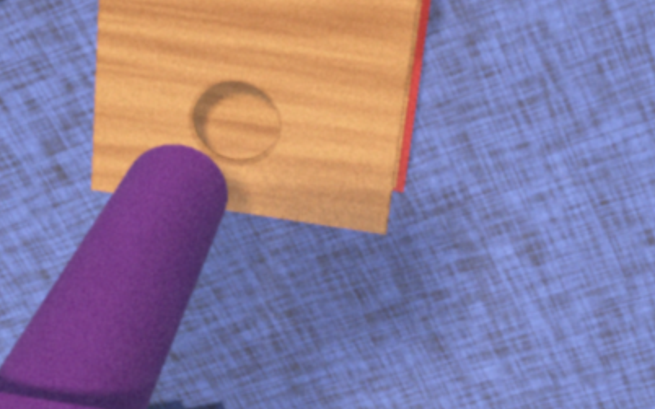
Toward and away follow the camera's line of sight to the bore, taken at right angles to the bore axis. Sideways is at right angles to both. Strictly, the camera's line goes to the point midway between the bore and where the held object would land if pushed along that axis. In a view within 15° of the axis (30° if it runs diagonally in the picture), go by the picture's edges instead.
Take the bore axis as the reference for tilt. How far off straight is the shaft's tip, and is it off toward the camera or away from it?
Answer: 5°, away from the camera
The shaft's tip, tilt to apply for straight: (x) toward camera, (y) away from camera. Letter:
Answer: x
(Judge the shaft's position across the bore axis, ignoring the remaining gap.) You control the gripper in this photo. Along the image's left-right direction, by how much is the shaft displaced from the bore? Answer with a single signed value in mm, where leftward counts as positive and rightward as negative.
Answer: +3.2 mm
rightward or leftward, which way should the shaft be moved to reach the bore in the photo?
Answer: rightward
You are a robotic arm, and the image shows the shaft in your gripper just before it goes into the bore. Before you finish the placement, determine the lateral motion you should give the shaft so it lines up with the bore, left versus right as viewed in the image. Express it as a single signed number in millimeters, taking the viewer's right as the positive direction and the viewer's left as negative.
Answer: +3.2 mm
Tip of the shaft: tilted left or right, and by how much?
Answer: Left by 2°
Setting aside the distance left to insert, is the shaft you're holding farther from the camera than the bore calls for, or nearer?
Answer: Nearer
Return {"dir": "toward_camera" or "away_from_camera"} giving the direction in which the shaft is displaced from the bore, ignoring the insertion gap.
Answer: {"dir": "toward_camera"}
